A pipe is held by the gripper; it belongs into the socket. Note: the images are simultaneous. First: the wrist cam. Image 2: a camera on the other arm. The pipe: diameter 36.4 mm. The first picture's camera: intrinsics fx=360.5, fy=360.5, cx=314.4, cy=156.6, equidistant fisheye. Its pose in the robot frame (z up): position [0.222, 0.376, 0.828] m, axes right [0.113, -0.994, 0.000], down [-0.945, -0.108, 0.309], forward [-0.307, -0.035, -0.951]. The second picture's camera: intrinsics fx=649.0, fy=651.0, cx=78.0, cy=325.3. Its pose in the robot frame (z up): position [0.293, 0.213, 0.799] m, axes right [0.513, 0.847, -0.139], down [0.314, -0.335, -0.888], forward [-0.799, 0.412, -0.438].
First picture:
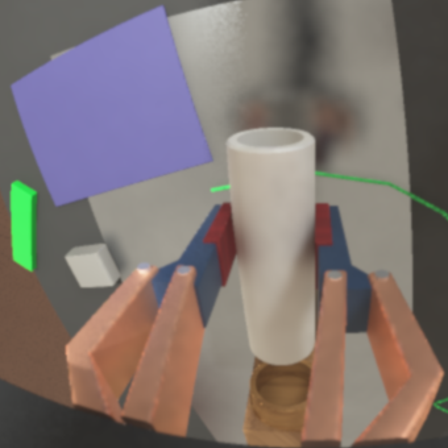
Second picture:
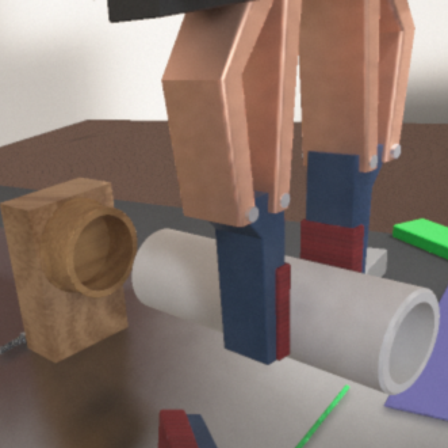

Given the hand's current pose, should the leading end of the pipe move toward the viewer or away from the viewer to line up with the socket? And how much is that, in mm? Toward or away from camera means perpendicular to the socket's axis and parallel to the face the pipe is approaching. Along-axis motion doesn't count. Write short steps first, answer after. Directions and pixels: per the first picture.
The first picture: leading end at [282, 340], socket at [286, 381]
The second picture: leading end at [161, 268], socket at [104, 253]
Let g be the gap along the axis, d the offset away from the first picture's camera, and s the offset to the right in the first picture
s ≈ -0.3 mm
In the first picture it looks 23.9 mm out along the axis: 0.59 g + 0.8 d = 23.9
In the second picture it looks -1.0 mm across the axis (down is positive): 0.78 d + 0.62 s = -1.0
Solving: g = 41.9 mm, d = -1.0 mm
Final answer: 1.0 mm away
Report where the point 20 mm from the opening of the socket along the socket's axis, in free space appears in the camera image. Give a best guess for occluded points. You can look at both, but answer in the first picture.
[284, 363]
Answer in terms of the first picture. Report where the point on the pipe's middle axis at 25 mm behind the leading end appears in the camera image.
[279, 308]
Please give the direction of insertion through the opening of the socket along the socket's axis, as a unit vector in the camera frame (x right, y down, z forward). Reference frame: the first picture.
[0.00, 0.95, 0.31]
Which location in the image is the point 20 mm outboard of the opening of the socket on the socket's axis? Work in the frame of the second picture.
[130, 261]
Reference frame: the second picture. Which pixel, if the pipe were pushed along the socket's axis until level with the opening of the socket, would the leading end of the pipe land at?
[104, 251]
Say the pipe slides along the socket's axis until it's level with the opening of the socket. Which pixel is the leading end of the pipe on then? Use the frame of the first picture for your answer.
[285, 383]
